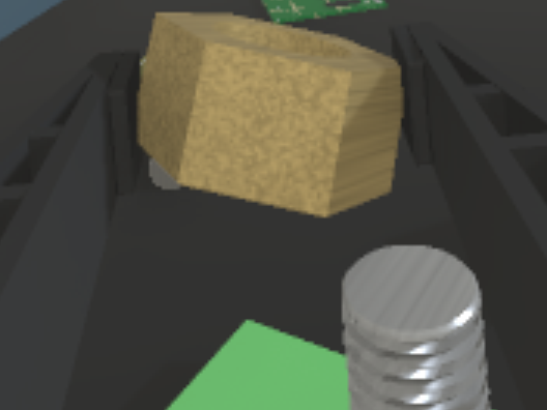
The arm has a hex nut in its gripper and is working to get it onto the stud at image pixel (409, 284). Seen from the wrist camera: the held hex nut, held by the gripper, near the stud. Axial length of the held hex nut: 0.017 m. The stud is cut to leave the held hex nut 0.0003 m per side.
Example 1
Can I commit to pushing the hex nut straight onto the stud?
Not yet. Tilt the hex nut's tail end 15.7° left and 13.5° closer to the camera, pivoting on its leading end. Move the hex nut 20 mm right and 1 mm farther from the camera. Then guide it straight on.
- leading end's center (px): [258, 164]
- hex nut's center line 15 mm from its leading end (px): [278, 53]
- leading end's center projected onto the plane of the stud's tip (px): [270, 298]
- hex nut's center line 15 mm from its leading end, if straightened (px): [248, 58]
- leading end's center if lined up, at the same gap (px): [398, 151]
